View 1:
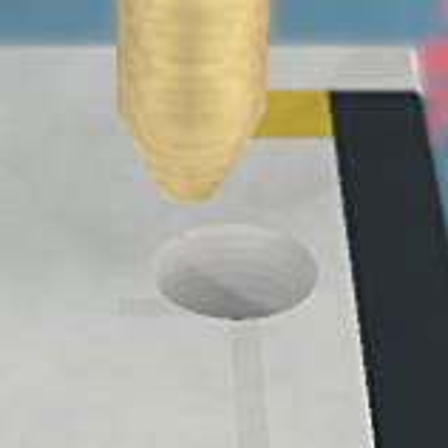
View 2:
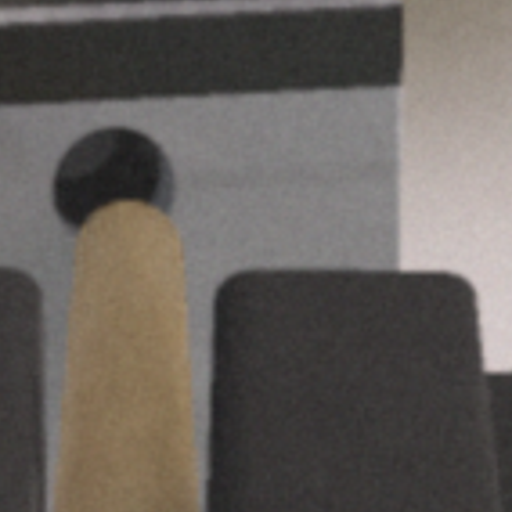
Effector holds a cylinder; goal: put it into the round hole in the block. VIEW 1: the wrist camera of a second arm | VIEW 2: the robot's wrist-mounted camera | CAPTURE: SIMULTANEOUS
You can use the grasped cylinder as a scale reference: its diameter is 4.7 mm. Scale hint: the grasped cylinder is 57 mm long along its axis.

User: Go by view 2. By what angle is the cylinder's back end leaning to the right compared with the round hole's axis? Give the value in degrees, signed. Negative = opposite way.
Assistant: -9

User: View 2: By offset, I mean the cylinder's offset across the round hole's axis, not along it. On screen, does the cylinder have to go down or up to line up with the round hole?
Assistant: Up
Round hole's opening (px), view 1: (234, 270)
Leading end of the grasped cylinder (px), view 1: (187, 191)
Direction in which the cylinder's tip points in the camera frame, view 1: [0.00, 0.80, 0.60]
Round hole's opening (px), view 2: (114, 189)
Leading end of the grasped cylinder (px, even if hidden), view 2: (129, 241)
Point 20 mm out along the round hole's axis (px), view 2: (194, 297)
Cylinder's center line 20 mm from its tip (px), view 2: (127, 362)
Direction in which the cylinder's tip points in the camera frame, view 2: [0.02, -0.39, 0.92]
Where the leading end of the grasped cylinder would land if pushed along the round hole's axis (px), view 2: (117, 225)
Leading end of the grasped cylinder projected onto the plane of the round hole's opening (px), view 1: (184, 273)
